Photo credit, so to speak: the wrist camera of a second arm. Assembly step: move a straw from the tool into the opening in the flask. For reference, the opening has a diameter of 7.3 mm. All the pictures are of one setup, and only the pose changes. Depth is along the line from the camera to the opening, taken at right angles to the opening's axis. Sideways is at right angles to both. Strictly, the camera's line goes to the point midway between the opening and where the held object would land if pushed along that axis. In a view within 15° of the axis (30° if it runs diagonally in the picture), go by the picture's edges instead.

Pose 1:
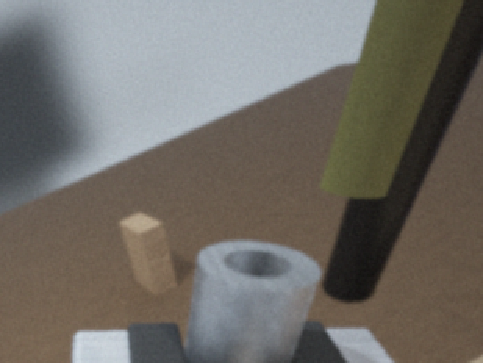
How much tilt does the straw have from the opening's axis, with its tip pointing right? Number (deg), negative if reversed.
0
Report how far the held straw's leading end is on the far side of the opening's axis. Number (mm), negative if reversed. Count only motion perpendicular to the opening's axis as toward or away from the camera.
8.1
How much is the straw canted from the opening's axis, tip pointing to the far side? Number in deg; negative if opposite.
0
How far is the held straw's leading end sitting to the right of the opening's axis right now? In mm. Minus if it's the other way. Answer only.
7.1
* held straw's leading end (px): [352, 189]
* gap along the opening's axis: 6.5 mm

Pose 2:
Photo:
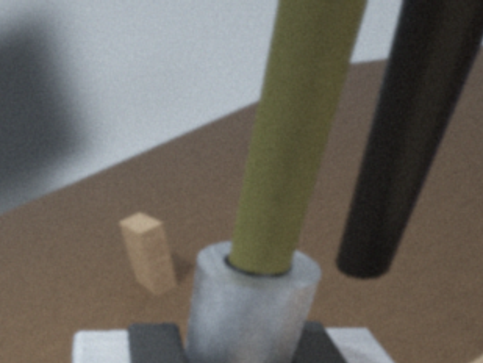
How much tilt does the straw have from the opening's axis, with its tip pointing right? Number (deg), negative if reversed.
0
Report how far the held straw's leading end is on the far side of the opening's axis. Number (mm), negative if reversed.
-0.4
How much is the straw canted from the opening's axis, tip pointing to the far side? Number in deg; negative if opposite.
0
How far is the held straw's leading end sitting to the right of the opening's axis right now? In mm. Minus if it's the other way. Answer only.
0.2
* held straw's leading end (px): [259, 260]
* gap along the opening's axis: 0.5 mm

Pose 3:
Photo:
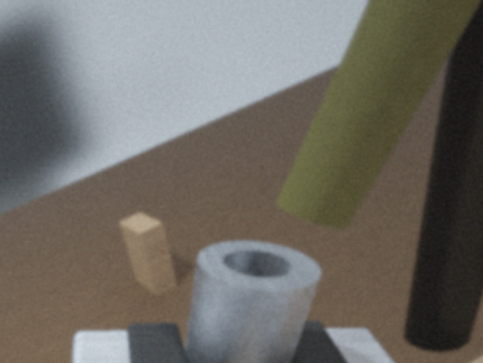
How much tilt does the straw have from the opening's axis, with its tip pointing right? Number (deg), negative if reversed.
-11
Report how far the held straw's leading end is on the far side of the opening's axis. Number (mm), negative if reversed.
-3.9
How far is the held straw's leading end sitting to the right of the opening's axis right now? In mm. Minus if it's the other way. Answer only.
3.7
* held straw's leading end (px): [312, 212]
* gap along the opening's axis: 6.9 mm

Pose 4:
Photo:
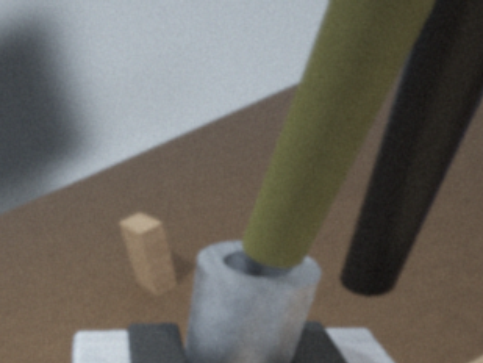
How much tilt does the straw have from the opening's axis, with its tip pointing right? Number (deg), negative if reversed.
-8
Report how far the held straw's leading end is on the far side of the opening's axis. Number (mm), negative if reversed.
-1.2
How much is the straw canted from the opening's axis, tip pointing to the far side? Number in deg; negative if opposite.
7
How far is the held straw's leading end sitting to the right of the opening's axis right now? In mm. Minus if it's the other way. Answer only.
1.2
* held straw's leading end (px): [272, 250]
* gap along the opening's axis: 2.1 mm

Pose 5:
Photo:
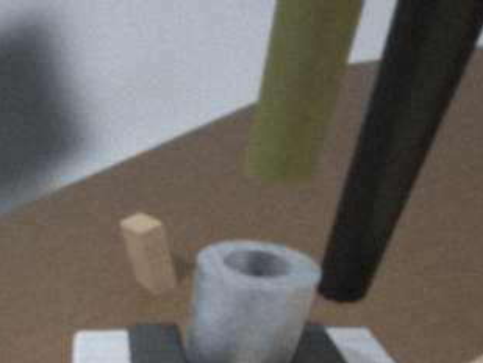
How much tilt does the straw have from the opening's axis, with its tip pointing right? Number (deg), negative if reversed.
0
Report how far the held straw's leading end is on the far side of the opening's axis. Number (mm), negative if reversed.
0.0
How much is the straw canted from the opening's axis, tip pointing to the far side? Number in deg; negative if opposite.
0
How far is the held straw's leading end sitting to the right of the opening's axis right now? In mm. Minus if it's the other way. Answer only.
0.0
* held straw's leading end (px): [278, 173]
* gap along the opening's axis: 9.0 mm

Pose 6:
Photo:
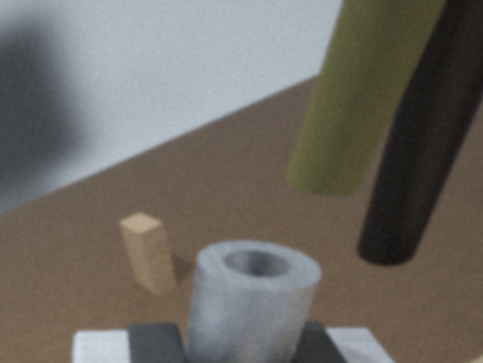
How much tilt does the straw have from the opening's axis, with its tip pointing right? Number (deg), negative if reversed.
-4
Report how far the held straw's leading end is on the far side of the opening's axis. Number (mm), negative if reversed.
-0.1
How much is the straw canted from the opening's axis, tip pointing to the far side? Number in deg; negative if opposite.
9
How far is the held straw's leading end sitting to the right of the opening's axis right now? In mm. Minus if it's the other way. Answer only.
3.9
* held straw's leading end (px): [321, 180]
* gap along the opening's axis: 8.8 mm

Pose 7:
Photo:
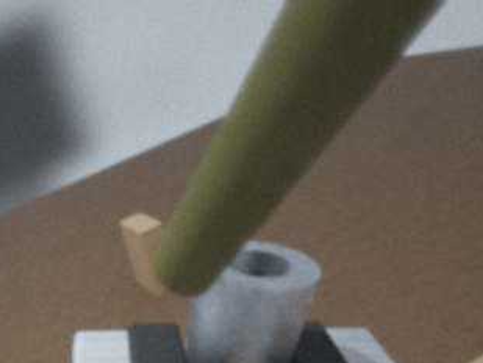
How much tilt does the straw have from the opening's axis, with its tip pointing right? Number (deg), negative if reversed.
-21
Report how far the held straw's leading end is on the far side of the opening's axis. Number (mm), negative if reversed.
-7.8
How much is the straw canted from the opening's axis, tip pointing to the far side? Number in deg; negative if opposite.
25
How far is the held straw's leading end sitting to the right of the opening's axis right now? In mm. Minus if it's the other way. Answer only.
-7.1
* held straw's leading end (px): [183, 268]
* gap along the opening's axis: 1.8 mm

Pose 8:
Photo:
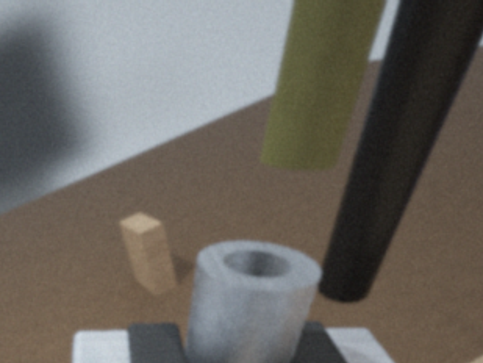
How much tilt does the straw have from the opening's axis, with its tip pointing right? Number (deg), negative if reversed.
0
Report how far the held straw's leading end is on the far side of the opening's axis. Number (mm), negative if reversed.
-1.2
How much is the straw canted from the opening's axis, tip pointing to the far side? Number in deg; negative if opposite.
0
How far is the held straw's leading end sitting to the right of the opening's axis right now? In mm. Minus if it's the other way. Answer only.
1.3
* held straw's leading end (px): [297, 162]
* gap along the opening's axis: 10.3 mm
